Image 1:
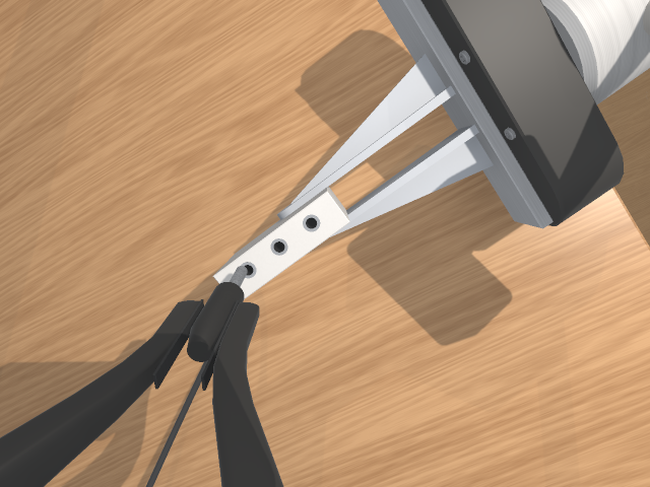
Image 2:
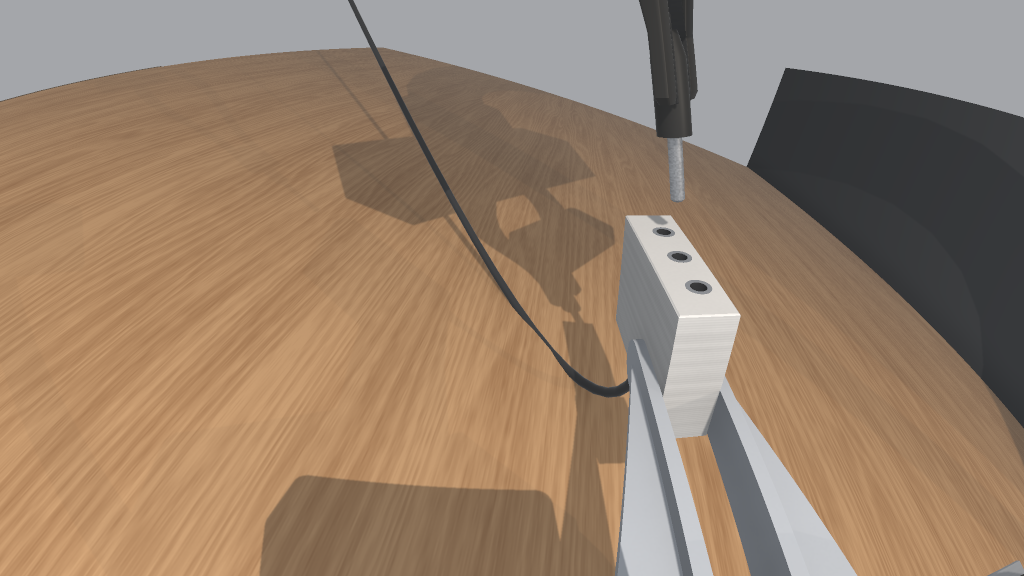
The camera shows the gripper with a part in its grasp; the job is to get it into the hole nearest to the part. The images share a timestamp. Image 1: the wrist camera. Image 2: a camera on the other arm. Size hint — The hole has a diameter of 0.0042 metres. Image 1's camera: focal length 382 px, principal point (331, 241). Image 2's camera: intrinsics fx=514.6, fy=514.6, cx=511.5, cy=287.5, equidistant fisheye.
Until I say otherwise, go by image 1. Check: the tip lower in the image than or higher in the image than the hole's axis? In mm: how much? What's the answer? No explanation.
higher, 3.1 mm
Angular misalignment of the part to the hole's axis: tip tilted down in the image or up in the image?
up
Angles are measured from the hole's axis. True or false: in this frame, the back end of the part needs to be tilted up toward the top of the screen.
True
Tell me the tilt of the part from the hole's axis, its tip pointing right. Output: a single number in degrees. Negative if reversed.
+1
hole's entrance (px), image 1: (247, 270)
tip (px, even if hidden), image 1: (242, 270)
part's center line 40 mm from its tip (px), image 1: (206, 338)
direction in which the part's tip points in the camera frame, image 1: [0.01, -0.37, 0.93]
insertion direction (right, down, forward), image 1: [-0.01, -0.22, 0.98]
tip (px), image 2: (677, 200)
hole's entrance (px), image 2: (663, 232)
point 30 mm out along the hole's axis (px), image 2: (674, 127)
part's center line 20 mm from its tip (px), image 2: (673, 127)
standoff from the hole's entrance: 10.2 mm
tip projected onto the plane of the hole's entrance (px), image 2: (673, 235)
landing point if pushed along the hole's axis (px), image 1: (248, 262)
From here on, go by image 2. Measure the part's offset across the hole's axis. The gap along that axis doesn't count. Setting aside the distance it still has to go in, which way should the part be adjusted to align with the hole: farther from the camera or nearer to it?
Farther
